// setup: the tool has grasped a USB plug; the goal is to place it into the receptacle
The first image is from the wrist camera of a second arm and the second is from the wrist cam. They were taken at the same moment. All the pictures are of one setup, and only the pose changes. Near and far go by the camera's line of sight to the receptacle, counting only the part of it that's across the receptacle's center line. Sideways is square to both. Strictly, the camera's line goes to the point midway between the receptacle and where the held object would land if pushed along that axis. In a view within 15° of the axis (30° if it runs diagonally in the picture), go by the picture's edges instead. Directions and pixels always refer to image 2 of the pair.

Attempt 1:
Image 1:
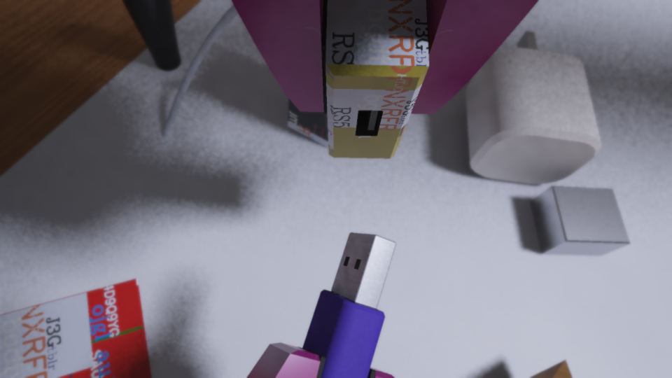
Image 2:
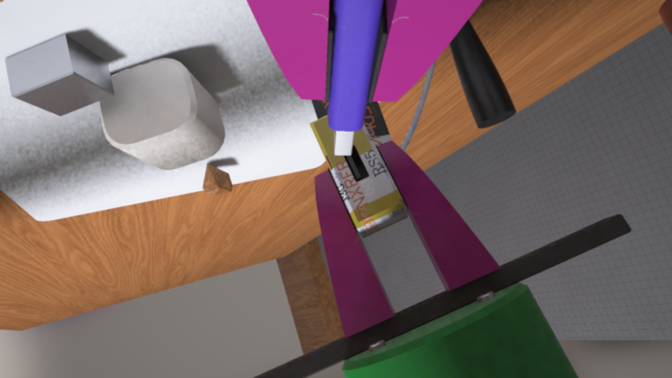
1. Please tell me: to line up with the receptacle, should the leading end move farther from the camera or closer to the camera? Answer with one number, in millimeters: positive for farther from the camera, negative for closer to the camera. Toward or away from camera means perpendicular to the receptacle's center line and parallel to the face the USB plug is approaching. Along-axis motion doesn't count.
2
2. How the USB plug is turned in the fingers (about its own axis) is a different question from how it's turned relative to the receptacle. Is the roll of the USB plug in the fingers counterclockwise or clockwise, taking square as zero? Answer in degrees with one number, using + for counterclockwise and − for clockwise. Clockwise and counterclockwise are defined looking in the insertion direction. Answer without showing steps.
0
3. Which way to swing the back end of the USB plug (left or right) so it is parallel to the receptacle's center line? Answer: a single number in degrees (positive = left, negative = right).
17
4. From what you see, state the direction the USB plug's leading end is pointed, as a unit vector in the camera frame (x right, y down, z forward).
[-0.04, 0.49, 0.87]

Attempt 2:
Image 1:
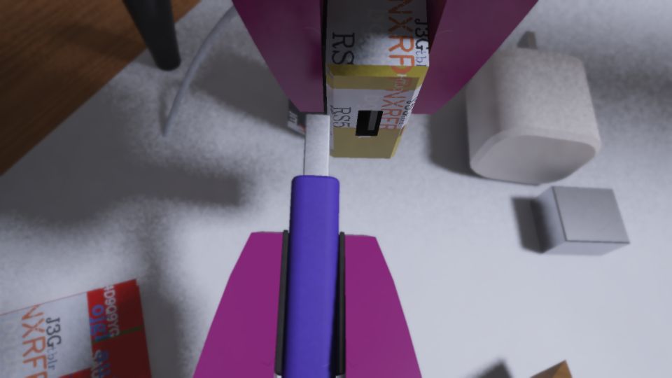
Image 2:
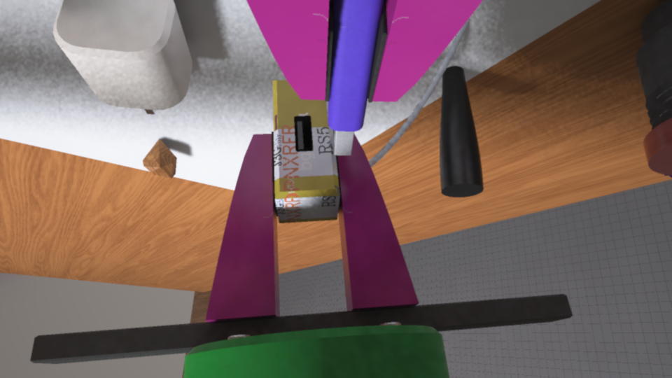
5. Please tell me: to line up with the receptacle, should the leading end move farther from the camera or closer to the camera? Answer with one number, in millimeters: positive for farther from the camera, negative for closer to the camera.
3
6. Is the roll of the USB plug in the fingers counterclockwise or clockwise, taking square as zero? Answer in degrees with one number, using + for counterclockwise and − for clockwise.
0
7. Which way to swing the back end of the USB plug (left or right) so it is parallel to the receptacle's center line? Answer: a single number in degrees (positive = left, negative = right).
0
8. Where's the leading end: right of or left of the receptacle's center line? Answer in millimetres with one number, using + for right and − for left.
11
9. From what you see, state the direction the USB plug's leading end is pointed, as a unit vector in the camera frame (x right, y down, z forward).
[-0.04, 0.49, 0.87]

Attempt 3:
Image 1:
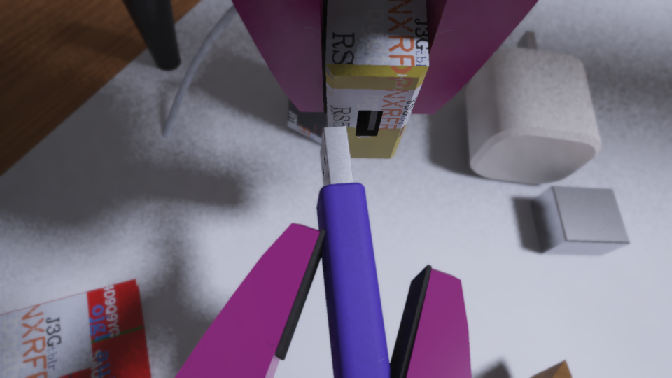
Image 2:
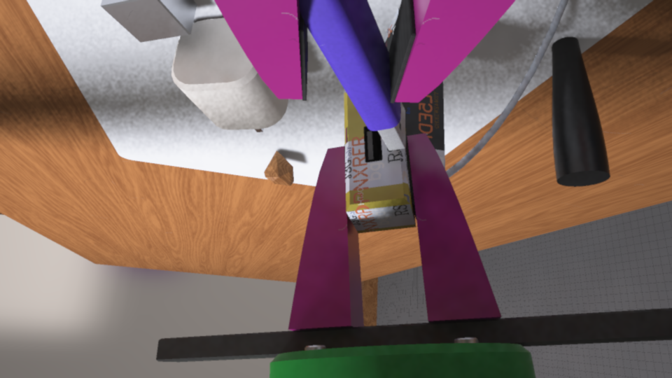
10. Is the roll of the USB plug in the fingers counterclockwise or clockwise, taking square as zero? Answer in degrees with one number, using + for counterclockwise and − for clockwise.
-4
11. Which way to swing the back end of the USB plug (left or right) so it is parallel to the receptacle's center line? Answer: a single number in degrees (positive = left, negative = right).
-8
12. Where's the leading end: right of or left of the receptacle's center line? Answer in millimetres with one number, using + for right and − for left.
7
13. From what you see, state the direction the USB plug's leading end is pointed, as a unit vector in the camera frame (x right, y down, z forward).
[0.38, 0.41, 0.83]

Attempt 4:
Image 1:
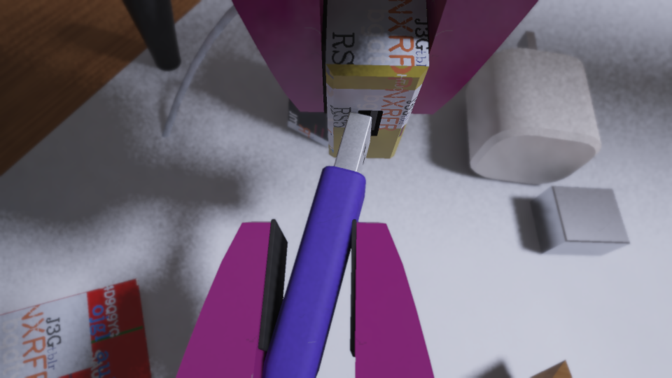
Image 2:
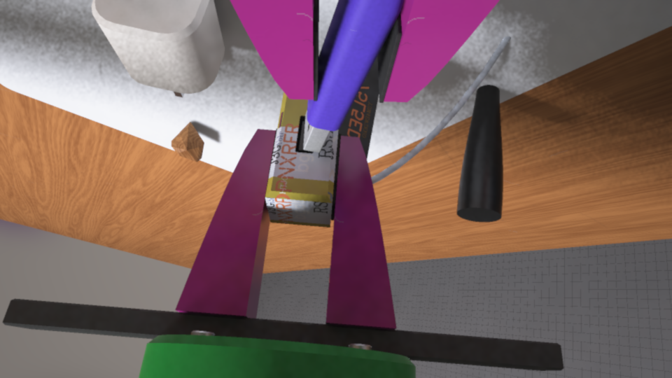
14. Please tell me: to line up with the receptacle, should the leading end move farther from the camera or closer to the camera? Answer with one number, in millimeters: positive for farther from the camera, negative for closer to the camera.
0
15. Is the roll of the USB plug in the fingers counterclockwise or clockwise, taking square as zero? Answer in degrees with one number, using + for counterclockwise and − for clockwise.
-2
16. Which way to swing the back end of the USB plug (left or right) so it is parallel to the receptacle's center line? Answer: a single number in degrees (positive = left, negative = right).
14
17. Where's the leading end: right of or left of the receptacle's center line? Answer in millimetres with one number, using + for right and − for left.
2
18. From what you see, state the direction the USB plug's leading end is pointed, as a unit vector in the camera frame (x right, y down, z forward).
[-0.29, 0.45, 0.85]

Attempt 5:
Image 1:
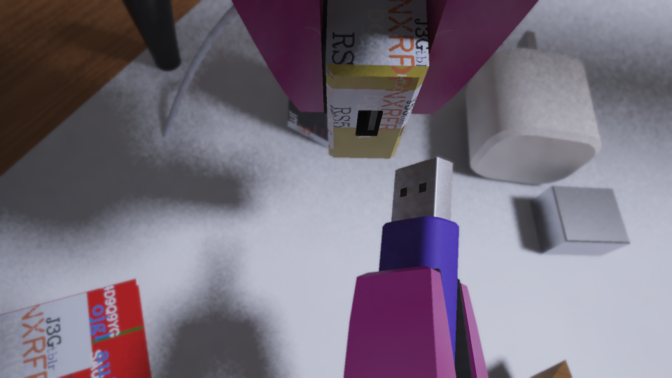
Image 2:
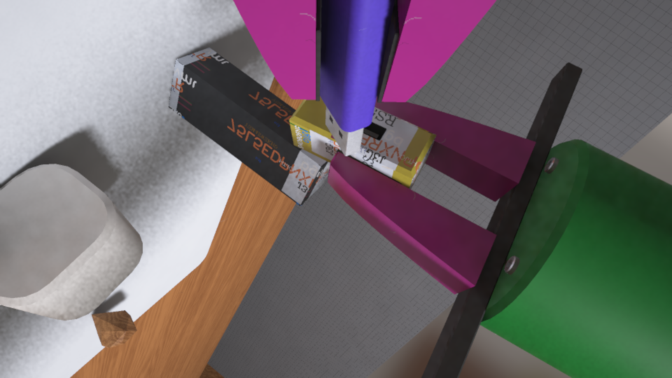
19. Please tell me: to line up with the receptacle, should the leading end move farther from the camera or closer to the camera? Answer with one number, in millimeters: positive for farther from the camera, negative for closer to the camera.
9
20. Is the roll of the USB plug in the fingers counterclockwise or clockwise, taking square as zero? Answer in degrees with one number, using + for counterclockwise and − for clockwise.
27
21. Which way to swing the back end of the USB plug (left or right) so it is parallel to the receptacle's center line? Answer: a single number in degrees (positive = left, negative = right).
3
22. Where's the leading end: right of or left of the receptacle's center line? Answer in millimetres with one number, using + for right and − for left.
-6
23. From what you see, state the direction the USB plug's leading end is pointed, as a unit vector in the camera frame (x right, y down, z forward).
[-0.04, 0.49, 0.87]

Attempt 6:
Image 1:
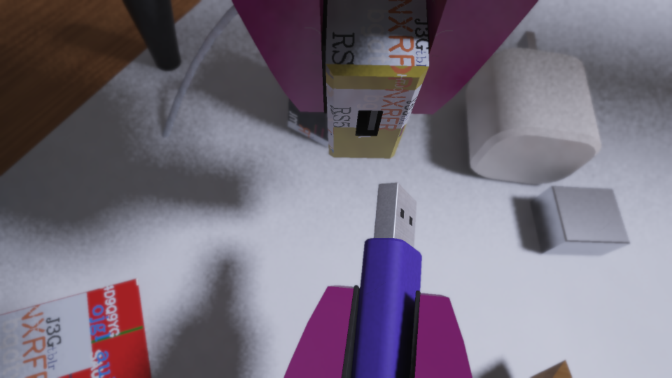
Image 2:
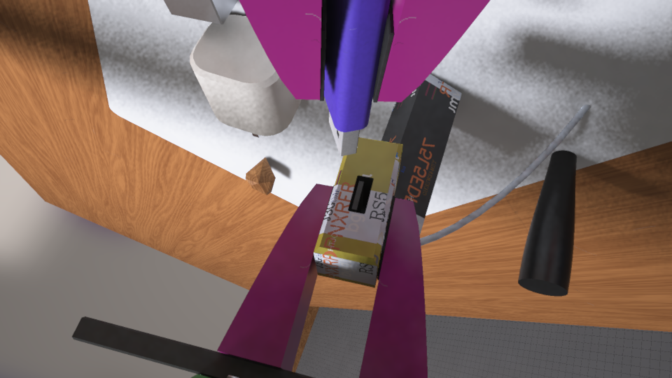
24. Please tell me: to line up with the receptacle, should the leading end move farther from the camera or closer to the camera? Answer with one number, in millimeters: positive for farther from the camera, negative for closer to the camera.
-10
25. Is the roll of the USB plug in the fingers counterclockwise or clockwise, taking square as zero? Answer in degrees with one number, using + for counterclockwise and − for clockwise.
15
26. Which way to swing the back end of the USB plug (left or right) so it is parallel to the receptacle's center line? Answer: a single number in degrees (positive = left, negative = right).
5
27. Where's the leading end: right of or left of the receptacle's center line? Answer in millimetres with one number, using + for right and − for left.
-5
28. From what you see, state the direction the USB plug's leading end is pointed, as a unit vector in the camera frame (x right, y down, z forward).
[-0.04, 0.49, 0.87]
